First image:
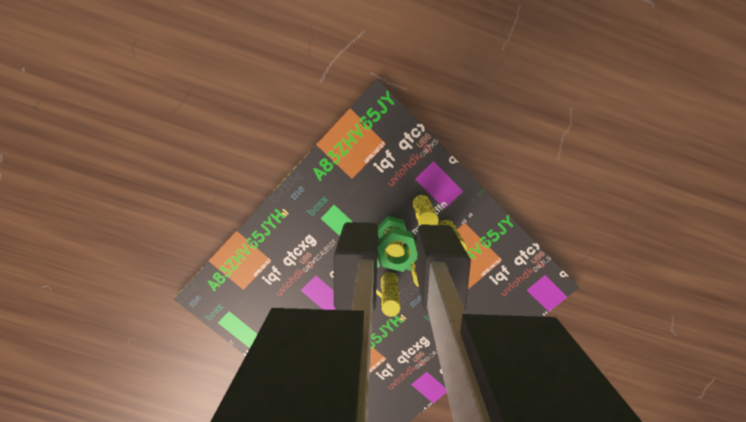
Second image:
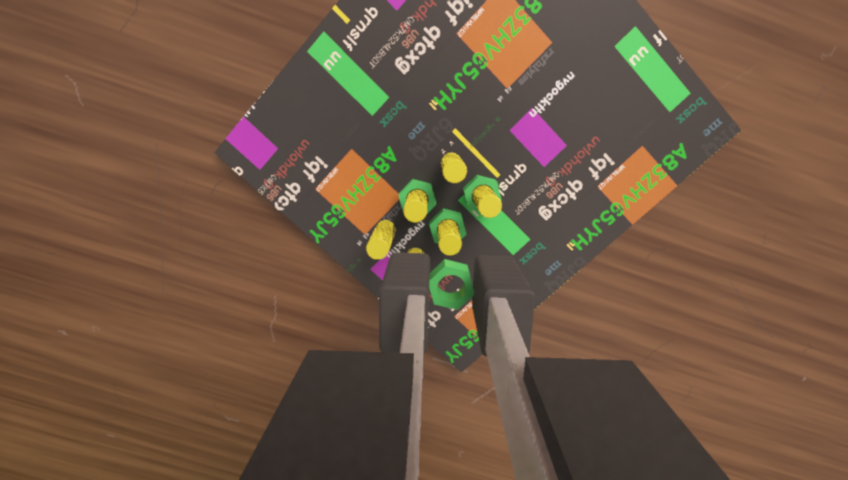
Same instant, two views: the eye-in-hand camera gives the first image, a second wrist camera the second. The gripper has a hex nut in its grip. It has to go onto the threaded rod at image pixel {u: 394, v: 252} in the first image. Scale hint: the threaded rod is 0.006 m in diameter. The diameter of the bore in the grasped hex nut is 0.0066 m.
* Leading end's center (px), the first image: (396, 245)
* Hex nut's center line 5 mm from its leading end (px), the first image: (397, 252)
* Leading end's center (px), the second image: (450, 280)
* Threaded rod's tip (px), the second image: (450, 244)
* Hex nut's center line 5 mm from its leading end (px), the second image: (451, 288)
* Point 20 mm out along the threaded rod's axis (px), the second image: (453, 271)
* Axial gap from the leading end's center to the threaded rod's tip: 9.5 mm
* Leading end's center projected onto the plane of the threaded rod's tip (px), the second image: (449, 266)
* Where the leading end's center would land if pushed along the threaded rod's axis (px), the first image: (395, 233)

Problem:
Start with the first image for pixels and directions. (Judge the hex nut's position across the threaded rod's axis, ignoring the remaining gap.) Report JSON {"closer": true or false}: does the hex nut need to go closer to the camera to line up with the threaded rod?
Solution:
{"closer": false}

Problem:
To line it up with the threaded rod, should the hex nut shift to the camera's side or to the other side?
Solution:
the other side
